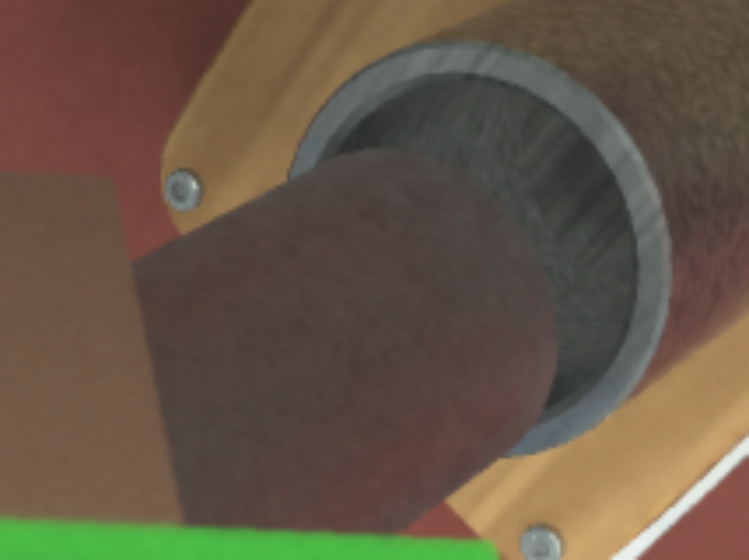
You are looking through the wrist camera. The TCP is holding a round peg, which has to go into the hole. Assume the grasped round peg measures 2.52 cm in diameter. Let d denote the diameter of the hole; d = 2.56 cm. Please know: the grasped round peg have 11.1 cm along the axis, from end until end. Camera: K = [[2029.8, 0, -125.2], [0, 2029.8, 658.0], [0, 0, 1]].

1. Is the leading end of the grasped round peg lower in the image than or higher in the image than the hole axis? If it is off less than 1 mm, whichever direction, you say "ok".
lower

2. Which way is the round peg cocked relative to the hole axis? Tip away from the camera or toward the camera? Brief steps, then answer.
If it were straight, the round peg would be seen about 35° from end-on
It's seen about 37° from end-on
Its back end leans 37 - 35 = 2° away from the camera, so its tip points toward the camera
Answer: toward

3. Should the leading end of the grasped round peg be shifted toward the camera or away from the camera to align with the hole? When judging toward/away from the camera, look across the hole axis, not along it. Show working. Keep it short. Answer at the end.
Tip at (411, 310), hole at (459, 259)
Gap along the axis ≈ 3.9 mm
Pushed straight in, it lands at (438, 294)
Its miss has a component of 35.7 px away from the camera
Scale that way ≈ 11.83 px/mm
Offset = 35.7 / 11.83 = 3.0 mm
Answer: toward

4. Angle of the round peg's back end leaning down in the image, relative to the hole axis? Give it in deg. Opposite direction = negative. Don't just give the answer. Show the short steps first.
Tip at (411, 310)
20 mm back along its center line: (255, 407)
If it were straight, that would be at (258, 400)
The difference has a component of 5.0 px down in the image
At about 14.77 px/mm, that's 5.0 / 14.77 = 0.3 mm
Its back end leans asin(0.3 / 20) = 1° that way, so its tip points up in the image
Answer: 1

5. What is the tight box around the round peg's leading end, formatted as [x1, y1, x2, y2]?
[290, 169, 545, 444]

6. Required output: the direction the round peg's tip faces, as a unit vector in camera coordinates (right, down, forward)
[0.69, -0.43, 0.59]

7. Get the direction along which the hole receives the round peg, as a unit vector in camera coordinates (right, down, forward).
[0.68, -0.41, 0.61]
